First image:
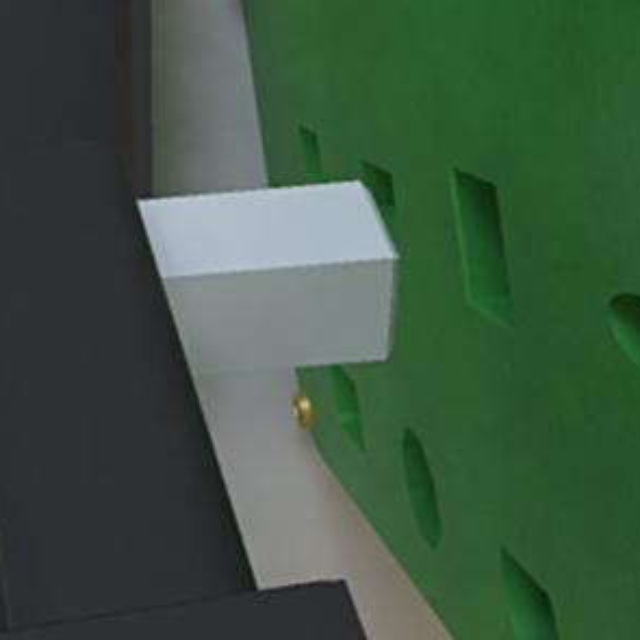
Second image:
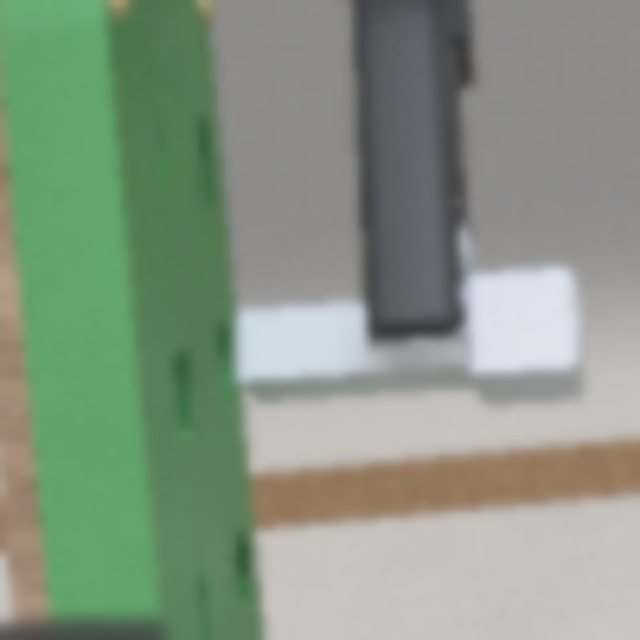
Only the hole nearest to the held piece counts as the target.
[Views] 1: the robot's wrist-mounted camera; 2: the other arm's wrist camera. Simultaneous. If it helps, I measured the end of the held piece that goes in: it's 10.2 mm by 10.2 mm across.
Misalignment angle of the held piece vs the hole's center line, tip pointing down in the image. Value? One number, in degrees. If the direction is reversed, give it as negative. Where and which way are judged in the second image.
-1
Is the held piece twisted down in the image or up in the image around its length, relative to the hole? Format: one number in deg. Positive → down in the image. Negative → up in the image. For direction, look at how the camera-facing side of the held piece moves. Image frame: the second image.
-27
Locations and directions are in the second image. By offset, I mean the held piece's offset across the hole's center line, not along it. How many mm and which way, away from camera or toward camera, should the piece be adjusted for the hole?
0.9 mm away from the camera.
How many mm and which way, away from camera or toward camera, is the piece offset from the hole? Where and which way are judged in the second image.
0.9 mm toward the camera.
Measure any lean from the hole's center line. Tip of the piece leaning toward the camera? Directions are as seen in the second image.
No
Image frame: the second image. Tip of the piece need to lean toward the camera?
Yes
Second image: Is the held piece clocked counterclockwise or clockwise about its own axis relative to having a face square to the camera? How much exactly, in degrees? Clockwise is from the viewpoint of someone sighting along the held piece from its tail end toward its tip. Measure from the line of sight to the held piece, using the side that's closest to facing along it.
Hard to tell from this view: somewhere between 34° clockwise and 8° counterclockwise. I'd look again from closer, or from another side.
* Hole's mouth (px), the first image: (480, 246)
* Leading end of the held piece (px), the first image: (381, 268)
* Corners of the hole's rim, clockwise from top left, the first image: (449, 168), (494, 187), (514, 331), (467, 300)
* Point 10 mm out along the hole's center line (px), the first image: (357, 264)
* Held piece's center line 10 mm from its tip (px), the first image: (254, 279)
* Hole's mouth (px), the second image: (184, 393)
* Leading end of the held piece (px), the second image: (244, 358)
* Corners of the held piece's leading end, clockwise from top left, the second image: (237, 317), (253, 339), (251, 397), (235, 377)
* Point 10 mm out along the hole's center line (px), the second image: (253, 388)
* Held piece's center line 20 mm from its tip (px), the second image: (382, 348)
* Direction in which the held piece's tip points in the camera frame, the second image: [-0.99, 0.08, 0.14]
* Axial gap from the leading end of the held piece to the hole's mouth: 9.2 mm
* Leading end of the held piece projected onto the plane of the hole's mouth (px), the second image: (181, 363)
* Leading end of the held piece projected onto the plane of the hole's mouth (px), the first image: (498, 251)
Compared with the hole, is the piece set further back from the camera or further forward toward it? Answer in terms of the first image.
Further forward
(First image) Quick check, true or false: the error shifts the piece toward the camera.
True
